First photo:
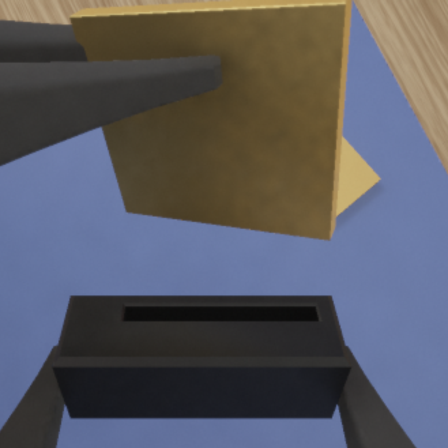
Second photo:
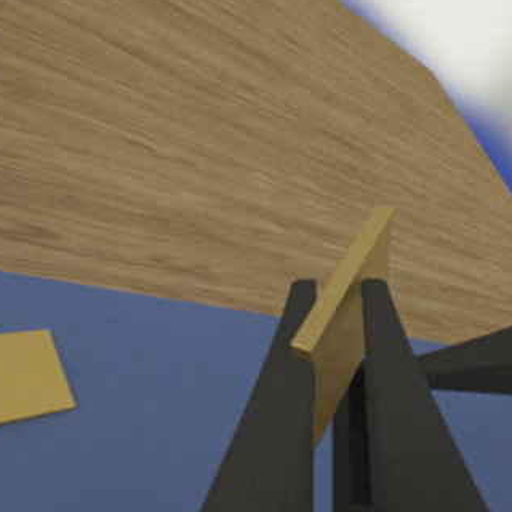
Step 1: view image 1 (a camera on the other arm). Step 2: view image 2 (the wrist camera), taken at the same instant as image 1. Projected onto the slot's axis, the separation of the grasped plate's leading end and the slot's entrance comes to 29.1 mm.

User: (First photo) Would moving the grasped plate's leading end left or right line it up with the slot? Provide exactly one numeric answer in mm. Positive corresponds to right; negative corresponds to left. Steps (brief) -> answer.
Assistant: Leading end at [223, 220], slot at [220, 312]
Gap along the axis ≈ 29.1 mm
Pushed straight in, it lands at [219, 300]
Its miss has a component of 2.3 px left
Scale that way ≈ 3.3 px/mm
Offset = 2.3 / 3.3 = 0.7 mm
Final answer: +0.7
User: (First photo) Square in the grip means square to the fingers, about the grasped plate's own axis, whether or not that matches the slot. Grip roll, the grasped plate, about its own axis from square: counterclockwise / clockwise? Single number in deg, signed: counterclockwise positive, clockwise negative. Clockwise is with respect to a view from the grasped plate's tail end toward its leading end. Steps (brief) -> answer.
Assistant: Across its leading end, its midline runs from [130, 207] to [332, 234]
Square in the fingers, that would run from [117, 233] to [333, 206]
So it's rolled about 24° clockwise
Final answer: -24
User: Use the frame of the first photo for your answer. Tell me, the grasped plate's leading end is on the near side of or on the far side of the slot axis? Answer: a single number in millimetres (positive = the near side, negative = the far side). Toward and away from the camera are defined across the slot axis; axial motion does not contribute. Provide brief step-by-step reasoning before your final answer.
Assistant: The first photo: leading end at [223, 220], slot at [220, 312]
The second photo: leading end at [346, 372], slot at [358, 427]
Let g be the gap along the axis, d the offset away from the first photo's camera, and s the offset to the right in the first photo
s ≈ -0.7 mm
In the first photo it looks 24.0 mm out along the axis: 0.7 g + 0.71 d = 24.0
In the second photo it looks -5.1 mm across the axis (right is positive): -1.0 d - 0.02 s = -5.1
Solving: g = 29.1 mm, d = 5.1 mm
Final answer: -5.1
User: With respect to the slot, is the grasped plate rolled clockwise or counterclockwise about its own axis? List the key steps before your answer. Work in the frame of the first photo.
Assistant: Across its leading end, its midline runs from [130, 207] to [332, 234]
Matched to the slot, that would run from [117, 233] to [333, 206]
So it's rolled about 24° clockwise
Final answer: clockwise
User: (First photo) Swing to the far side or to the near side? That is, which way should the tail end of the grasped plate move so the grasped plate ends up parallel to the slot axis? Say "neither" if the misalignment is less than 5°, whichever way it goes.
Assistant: neither
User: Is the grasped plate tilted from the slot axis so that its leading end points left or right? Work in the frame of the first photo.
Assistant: right
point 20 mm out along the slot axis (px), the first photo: [223, 259]
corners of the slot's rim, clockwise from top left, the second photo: [347, 367], [363, 367], [372, 503], [352, 503]
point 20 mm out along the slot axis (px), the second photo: [360, 389]
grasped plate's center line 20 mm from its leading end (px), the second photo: [347, 333]
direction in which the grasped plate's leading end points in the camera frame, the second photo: [0.00, 0.70, 0.72]
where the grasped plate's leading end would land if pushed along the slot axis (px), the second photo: [344, 428]
